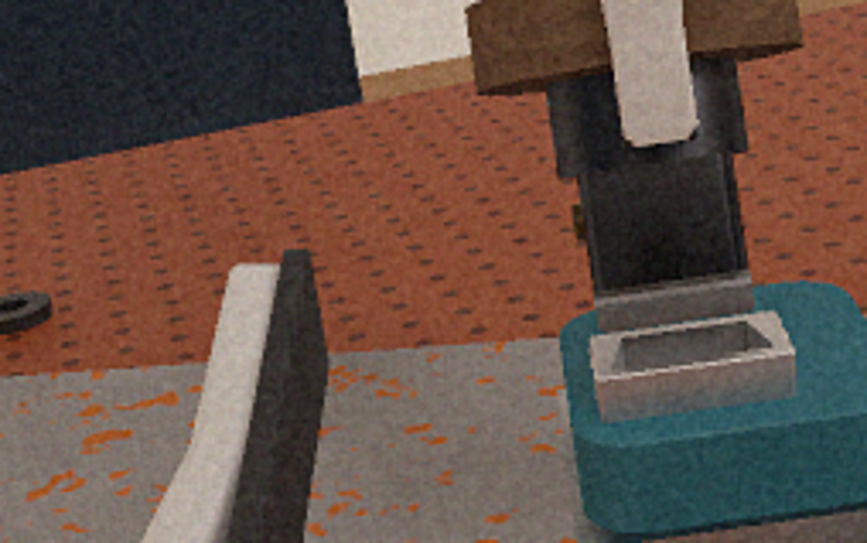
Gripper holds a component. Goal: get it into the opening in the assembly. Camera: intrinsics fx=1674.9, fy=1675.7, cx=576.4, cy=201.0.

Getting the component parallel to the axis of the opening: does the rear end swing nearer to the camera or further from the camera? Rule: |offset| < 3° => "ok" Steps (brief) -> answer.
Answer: If it were straight, the component would be seen about 67° from end-on
It's seen about 87° from end-on
Its rear end leans 87 - 67 = 20° further from the camera, so its tip points nearer to the camera
=> Nearer
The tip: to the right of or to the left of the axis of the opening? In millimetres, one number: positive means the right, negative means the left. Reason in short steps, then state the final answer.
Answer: Tip at (676, 321), opening at (688, 343)
Gap along the axis ≈ 3.9 mm
Pushed straight in, it lands at (678, 341)
Its miss has a component of 9.4 px to the left
Scale that way ≈ 5.71 px/mm
Offset = 9.4 / 5.71 = 1.6 mm
=> -1.6
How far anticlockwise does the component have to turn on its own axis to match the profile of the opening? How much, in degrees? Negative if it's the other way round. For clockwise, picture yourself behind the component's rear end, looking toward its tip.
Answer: +3
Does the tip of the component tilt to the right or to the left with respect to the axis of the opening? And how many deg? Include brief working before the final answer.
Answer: Tip at (676, 321)
20 mm back along its center line: (659, 207)
If it were straight, that would be at (664, 213)
The difference has a component of 4.2 px to the left
At about 5.78 px/mm, that's 4.2 / 5.78 = 0.7 mm
Its rear end leans asin(0.7 / 20) = 2° that way, so its tip points to the right
=> Right, 2°
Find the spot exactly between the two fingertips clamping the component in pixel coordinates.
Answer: (653, 150)
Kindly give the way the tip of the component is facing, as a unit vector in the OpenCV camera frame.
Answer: [0.14, 0.99, -0.03]
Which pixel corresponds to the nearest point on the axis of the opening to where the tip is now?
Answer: (686, 322)
